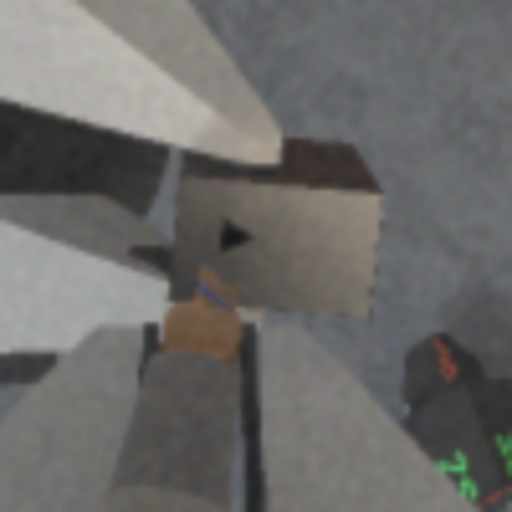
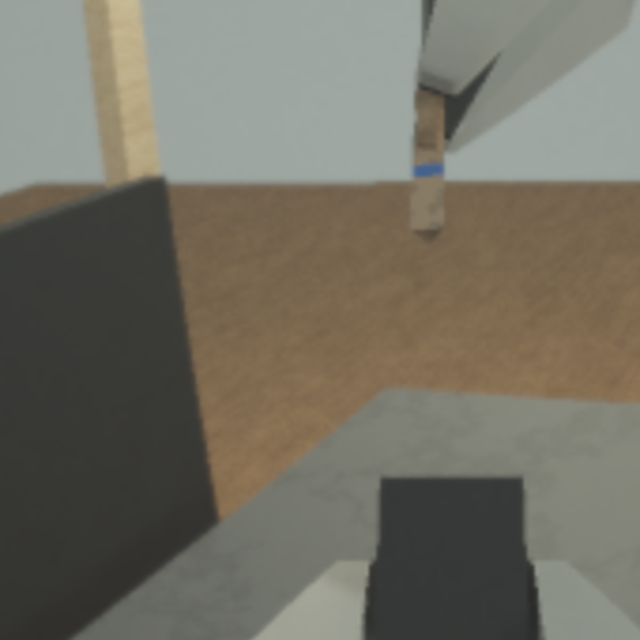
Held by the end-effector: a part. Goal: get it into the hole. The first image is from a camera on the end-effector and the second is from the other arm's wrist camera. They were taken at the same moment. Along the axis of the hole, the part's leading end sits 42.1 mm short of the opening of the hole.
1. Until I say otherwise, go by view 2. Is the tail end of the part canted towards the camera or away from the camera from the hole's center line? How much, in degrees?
towards, 2°
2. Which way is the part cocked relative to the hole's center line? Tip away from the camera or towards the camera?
away
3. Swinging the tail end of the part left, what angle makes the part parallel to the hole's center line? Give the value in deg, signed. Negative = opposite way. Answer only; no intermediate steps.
0
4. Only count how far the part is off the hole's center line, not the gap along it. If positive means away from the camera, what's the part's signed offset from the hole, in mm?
-3 mm
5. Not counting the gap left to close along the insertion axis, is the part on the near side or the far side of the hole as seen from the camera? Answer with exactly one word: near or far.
near
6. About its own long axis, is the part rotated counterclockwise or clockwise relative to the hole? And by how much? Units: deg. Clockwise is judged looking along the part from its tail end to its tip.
Can't tell exactly from this view: probably between 23° clockwise and 10° counterclockwise. A closer look or another angle would help.
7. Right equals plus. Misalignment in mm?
-2 mm
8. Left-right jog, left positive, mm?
-2 mm
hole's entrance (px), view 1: (232, 236)
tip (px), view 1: (211, 286)
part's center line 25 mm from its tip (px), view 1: (200, 342)
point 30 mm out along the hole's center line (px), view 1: (235, 285)
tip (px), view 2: (428, 234)
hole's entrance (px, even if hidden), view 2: (443, 502)
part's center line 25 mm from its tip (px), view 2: (429, 108)
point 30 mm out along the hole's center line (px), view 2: (443, 313)
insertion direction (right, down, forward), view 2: [0.00, 0.75, -0.66]
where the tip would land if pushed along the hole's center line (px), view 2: (424, 492)
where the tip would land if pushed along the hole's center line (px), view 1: (212, 217)
